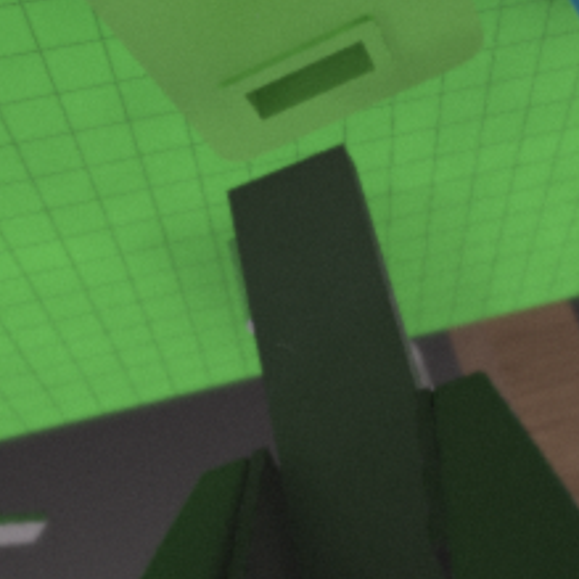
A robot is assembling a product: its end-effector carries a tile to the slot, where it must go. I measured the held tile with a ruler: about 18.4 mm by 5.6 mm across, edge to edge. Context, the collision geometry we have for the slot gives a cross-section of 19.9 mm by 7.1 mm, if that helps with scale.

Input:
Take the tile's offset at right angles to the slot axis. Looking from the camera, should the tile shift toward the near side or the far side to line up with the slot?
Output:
Near side

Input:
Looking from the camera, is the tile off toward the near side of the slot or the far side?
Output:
Far side

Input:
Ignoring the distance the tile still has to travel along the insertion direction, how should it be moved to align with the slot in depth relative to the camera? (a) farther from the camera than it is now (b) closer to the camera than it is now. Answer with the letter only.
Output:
b

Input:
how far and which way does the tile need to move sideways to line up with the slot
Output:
7.1 mm right

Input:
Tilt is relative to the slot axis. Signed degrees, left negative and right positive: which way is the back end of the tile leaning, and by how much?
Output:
-2°

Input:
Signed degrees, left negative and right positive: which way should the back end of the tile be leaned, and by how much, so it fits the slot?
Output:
+2°
